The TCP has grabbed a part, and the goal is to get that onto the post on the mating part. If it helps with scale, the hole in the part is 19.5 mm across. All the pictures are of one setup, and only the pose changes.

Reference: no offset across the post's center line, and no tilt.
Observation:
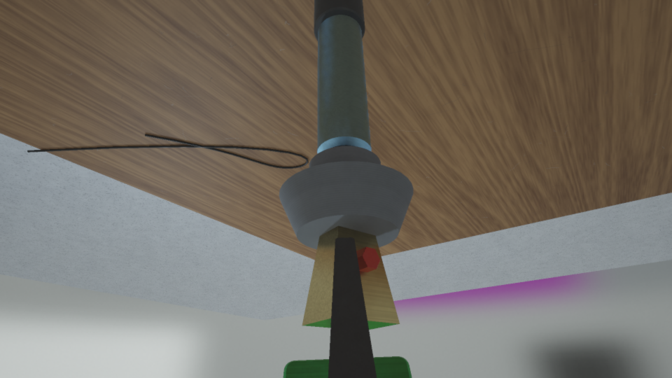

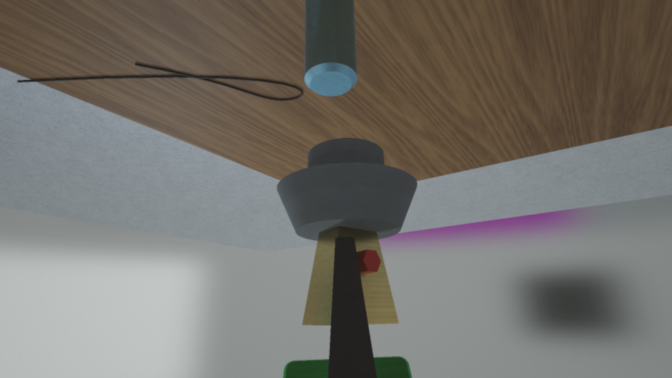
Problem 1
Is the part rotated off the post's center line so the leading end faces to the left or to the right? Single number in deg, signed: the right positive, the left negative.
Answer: 0
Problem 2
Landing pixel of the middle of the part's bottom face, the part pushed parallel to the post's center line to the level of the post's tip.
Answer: (343, 79)

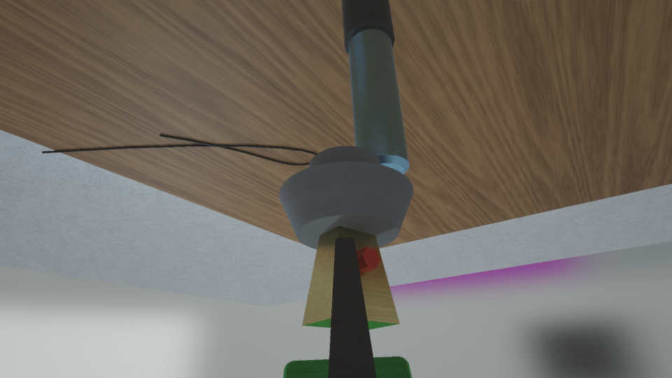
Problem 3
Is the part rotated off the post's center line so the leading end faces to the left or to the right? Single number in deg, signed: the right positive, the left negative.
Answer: 1
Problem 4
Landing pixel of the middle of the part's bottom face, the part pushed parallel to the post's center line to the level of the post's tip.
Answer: (344, 164)

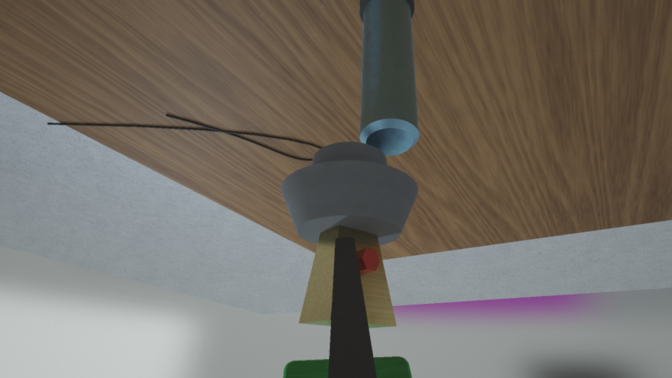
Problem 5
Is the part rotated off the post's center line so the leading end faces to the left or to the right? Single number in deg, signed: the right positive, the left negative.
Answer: -1
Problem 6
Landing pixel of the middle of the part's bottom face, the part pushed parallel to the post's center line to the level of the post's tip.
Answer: (349, 152)

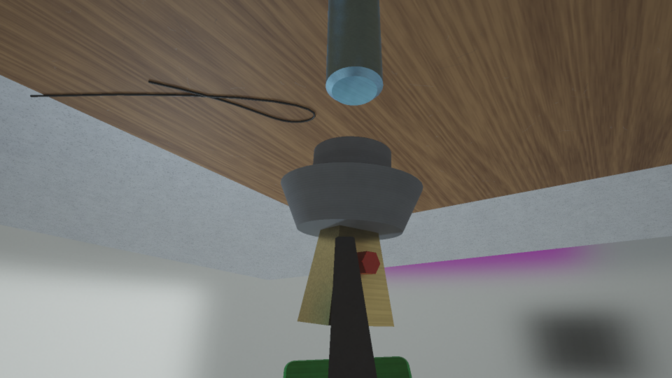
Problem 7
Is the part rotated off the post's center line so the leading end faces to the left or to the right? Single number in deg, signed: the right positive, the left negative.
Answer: 2
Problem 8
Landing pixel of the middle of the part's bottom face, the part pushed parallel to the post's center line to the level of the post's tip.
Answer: (352, 100)

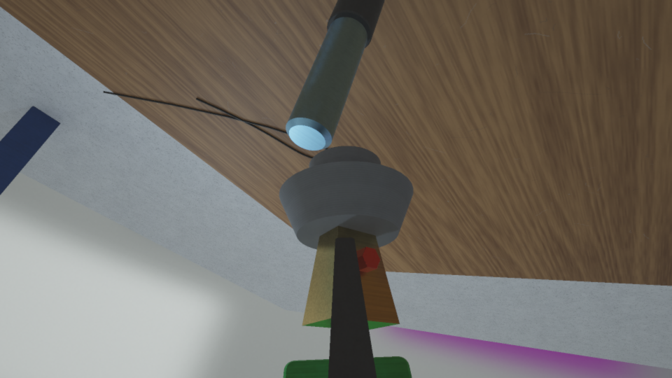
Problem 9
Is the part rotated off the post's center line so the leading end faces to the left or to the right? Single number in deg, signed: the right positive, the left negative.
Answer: -17
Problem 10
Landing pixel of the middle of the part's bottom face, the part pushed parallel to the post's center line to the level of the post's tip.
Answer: (355, 134)
